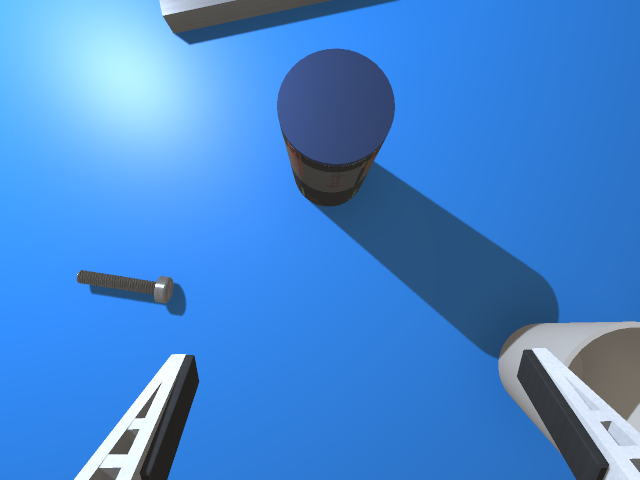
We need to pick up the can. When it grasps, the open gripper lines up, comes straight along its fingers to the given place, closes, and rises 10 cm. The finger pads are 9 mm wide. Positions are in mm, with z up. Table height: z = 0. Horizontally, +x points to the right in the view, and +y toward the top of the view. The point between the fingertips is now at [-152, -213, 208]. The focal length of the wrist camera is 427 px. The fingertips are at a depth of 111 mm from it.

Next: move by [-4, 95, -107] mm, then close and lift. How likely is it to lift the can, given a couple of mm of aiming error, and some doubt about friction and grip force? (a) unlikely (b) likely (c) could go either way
b

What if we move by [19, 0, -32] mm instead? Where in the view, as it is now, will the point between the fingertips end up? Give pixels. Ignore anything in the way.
[405, 343]

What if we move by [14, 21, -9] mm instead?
[403, 284]

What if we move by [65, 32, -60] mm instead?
[503, 251]

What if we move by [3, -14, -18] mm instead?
[362, 400]

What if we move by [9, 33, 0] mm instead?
[390, 237]

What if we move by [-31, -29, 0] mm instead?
[239, 479]

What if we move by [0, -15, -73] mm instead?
[342, 361]
